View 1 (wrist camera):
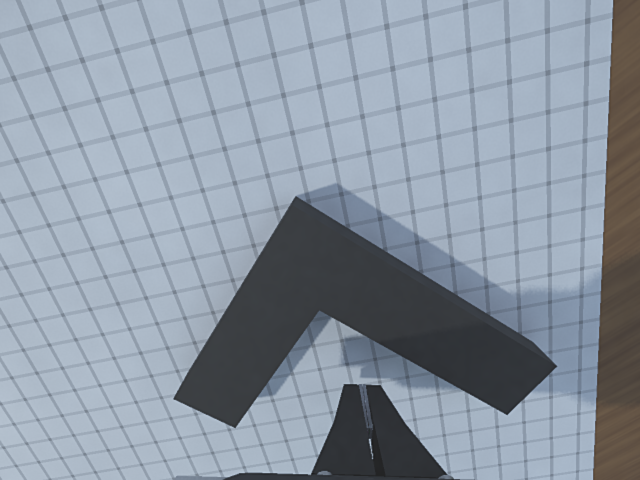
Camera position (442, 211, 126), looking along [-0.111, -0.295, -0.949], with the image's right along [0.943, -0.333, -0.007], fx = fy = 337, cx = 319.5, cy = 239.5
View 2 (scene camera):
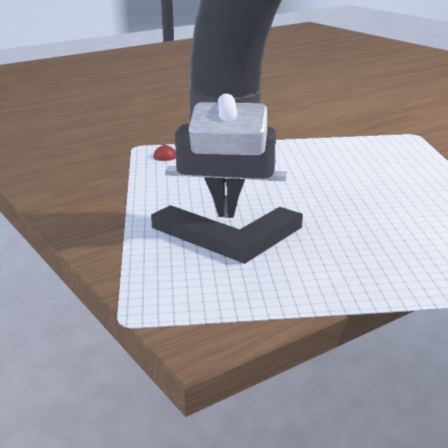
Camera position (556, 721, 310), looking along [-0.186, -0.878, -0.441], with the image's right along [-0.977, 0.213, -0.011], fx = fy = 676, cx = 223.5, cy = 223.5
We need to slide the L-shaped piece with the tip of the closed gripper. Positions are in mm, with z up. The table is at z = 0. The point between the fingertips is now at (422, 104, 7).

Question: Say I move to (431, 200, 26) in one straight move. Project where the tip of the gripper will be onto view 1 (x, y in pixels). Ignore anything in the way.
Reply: (301, 177)

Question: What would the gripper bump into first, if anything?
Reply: The L-shaped piece

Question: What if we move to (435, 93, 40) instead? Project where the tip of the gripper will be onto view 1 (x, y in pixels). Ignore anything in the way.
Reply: (415, 472)

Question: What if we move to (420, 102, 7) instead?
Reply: (358, 394)
